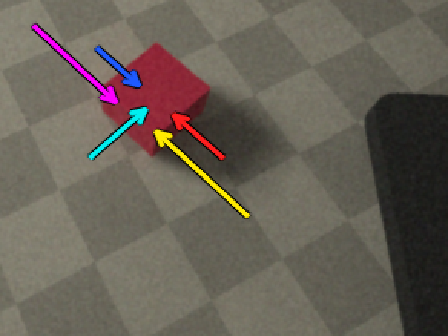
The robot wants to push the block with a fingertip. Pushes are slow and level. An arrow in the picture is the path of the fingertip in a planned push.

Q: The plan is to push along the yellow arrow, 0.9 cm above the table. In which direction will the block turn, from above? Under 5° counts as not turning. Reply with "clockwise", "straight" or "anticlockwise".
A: clockwise
